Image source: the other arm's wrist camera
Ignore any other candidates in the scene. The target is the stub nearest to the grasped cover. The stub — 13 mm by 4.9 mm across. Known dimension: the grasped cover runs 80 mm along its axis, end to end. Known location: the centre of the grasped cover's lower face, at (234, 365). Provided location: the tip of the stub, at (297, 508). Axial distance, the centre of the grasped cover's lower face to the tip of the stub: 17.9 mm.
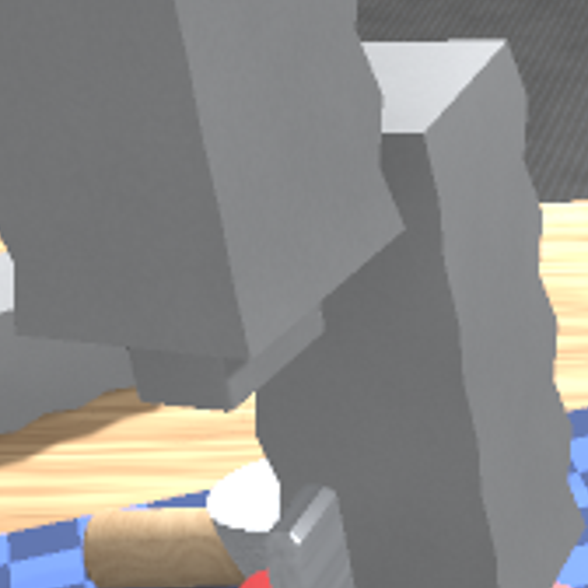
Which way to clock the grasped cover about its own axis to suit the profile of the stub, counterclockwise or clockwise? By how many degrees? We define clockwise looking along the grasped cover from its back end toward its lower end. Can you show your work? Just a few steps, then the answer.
Across its lower end, its midline runs from (187, 360) to (281, 371)
Matched to the stub, that would run from (183, 364) to (285, 367)
So it's rolled about 8° clockwise
Answer: counterclockwise, 8°

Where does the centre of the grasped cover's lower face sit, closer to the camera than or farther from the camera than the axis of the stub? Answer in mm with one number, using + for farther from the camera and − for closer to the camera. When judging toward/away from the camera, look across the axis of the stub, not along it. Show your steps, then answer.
Lower end at (234, 365), stub at (297, 508)
Gap along the axis ≈ 17.9 mm
Pushed straight on, it lands at (264, 506)
Its miss has a component of 8.5 px farther from the camera
Scale that way ≈ 4.19 px/mm
Offset = 8.5 / 4.19 = 2.0 mm
Answer: 2.0

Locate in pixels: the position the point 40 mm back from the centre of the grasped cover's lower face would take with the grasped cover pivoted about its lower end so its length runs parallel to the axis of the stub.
(158, 14)
